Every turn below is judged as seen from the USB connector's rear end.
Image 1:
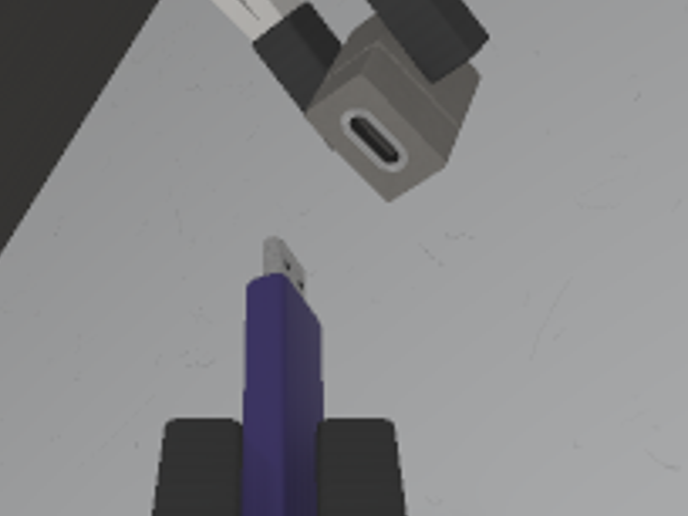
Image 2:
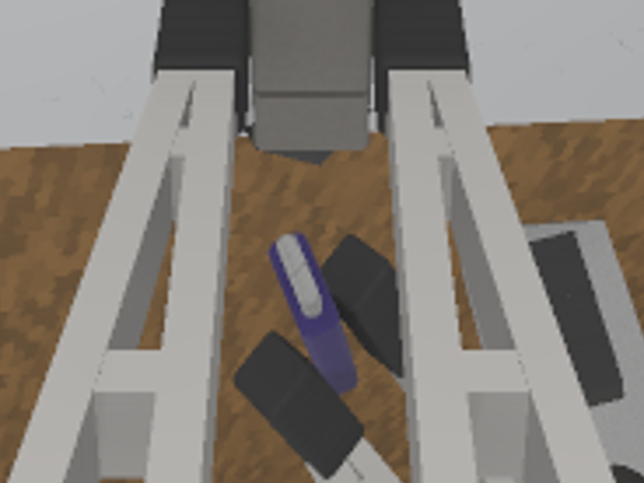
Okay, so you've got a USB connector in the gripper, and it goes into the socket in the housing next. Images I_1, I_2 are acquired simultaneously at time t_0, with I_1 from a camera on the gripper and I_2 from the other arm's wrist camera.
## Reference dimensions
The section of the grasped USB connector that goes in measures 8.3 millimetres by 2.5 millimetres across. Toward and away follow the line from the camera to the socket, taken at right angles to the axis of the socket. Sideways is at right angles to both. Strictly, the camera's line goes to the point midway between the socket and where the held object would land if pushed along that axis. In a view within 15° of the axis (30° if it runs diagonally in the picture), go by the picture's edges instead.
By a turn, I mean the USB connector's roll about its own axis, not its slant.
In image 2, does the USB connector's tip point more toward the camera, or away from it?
toward

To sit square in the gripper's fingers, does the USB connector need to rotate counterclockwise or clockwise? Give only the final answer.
clockwise

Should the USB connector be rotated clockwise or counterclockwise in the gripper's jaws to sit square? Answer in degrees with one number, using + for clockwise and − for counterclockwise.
25.3
